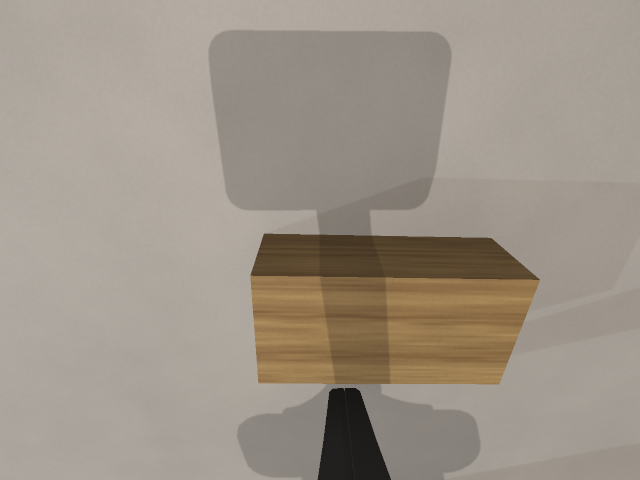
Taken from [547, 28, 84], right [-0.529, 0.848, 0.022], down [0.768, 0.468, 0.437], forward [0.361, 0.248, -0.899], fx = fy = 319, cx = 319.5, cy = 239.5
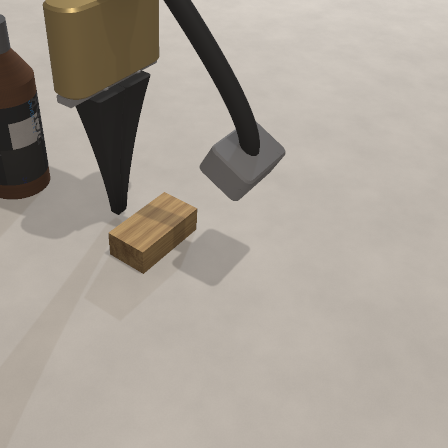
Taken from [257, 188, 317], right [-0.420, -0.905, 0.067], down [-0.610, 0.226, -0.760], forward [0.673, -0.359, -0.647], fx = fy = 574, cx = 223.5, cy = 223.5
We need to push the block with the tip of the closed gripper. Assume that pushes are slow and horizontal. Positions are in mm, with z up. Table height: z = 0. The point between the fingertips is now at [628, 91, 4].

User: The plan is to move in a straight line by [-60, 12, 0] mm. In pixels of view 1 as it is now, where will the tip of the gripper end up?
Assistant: [484, 291]

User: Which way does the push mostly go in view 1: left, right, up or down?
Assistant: right

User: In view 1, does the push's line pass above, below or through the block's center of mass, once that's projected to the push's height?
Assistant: Below it

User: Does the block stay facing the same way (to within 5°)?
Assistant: No
